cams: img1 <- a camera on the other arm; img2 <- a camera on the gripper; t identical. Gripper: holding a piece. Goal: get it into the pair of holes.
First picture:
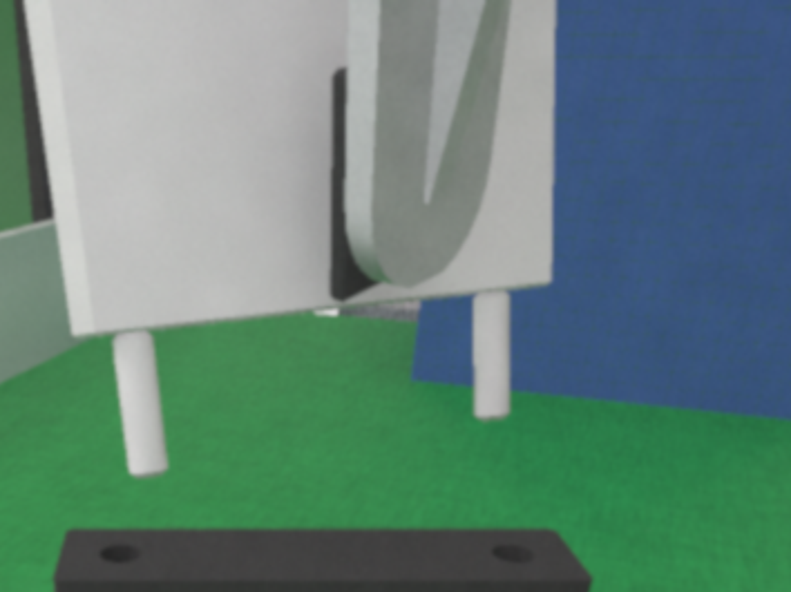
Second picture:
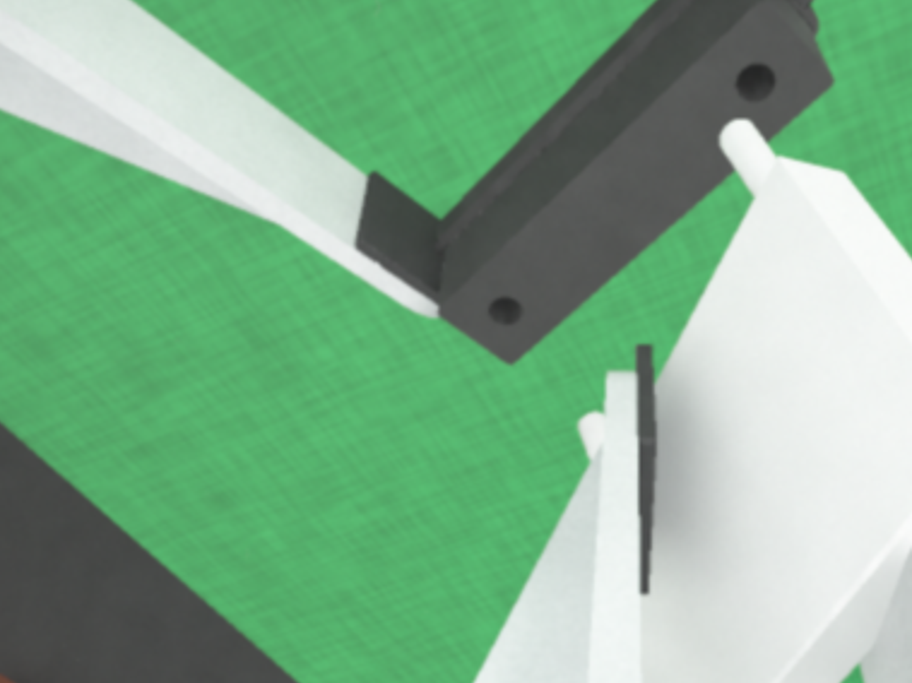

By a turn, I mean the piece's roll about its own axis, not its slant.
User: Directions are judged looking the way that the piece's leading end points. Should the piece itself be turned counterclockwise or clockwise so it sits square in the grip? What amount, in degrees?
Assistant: 22 degrees counterclockwise

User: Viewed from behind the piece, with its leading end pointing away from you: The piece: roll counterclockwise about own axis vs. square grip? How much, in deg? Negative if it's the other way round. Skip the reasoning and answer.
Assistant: -22

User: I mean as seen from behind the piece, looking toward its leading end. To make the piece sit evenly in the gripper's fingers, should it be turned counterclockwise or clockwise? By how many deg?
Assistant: 22 degrees counterclockwise

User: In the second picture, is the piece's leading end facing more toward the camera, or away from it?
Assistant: away
